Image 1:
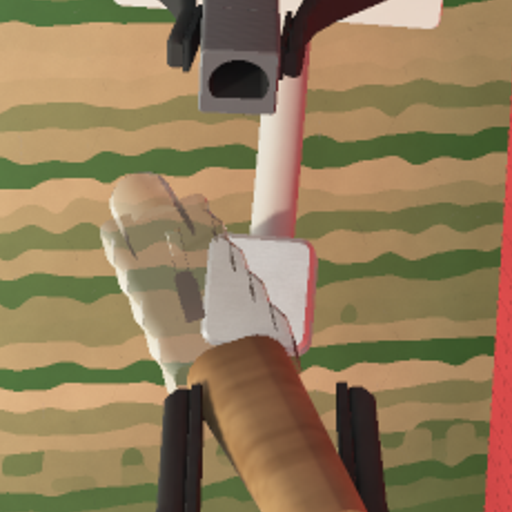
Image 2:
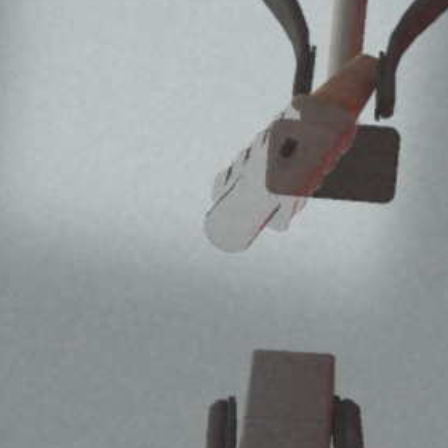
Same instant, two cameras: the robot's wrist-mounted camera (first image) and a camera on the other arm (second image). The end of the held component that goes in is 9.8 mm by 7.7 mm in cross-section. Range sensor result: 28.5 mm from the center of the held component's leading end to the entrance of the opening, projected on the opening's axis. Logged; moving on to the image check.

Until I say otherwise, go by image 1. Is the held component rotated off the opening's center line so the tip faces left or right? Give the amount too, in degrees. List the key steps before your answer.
Tip at (140, 199)
50 mm back along its center line: (227, 354)
If it were straight, that would be at (116, 466)
The difference has a component of 105.6 px right
At about 8.05 px/mm, that's 105.6 / 8.05 = 13.1 mm
Its tail end leans asin(13.1 / 50) = 15° that way, so its tip points left
Answer: 15° left
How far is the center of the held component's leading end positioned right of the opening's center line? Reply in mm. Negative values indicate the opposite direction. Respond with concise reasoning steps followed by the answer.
Tip at (140, 199), opening at (238, 84)
Gap along the axis ≈ 28.5 mm
Pushed straight in, it lands at (151, 85)
Its miss has a component of 86.8 px left
Scale that way ≈ 5.94 px/mm
Offset = 86.8 / 5.94 = 14.6 mm
Answer: -14.6
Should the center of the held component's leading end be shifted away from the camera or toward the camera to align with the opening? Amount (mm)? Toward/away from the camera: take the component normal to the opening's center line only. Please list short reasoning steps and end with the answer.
Image 1: tip at (140, 199), opening at (238, 84)
Image 2: tip at (227, 230), opening at (294, 371)
Let g be the gap along the axis, d the offset away from image 1's camera, and s the offset to the right in image 1
s ≈ -14.6 mm
In image 1 it looks 17.9 mm out along the axis: 0.61 g + 0.79 d + 0.04 s = 17.9
In image 2 it looks 24.2 mm out along the axis: 0.85 g + 0.52 d + 0.05 s = 24.2
Solving: g = 28.5 mm, d = 1.4 mm
Answer: 1.4 mm toward
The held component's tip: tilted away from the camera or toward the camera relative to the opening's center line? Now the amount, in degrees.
21° away
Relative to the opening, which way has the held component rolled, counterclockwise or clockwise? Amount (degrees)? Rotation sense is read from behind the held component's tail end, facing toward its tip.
12° counterclockwise
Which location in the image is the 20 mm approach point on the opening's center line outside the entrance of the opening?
(237, 162)
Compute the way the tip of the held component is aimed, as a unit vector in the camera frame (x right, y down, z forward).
[-0.25, -0.38, 0.89]
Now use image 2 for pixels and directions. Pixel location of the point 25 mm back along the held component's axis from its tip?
(277, 172)
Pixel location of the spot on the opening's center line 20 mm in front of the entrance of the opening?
(303, 274)
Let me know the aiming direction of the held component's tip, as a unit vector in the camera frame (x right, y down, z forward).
[-0.40, 0.48, -0.78]
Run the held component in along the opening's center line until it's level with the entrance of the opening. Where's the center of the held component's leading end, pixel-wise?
(205, 362)
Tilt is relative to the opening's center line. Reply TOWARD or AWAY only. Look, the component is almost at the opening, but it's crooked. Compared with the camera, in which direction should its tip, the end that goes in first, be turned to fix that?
AWAY
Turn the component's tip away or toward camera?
away
